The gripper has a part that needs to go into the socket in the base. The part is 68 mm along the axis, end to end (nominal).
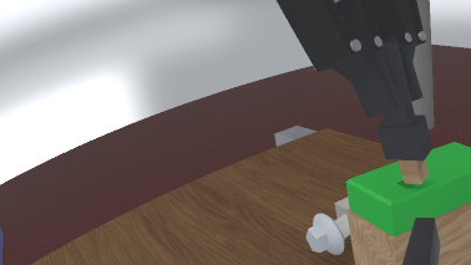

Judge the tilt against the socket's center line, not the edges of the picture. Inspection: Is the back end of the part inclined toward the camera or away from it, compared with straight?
The back end is inclined 9° toward the camera.
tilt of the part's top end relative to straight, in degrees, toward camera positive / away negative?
+9°
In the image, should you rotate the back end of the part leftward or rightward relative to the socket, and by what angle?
Rightward, 11°
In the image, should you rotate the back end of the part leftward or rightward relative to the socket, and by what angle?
Rightward, 11°
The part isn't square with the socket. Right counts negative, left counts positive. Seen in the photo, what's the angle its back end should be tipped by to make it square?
-11°
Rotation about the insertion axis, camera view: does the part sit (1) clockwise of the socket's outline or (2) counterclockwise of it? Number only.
2
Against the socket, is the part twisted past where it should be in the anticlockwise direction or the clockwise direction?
anticlockwise
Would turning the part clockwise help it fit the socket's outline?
Yes.
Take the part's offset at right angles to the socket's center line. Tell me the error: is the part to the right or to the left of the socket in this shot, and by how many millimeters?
To the right, 2.6 millimeters
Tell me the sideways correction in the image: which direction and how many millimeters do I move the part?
Left, 2.6 mm
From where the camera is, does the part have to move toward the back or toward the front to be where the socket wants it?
back
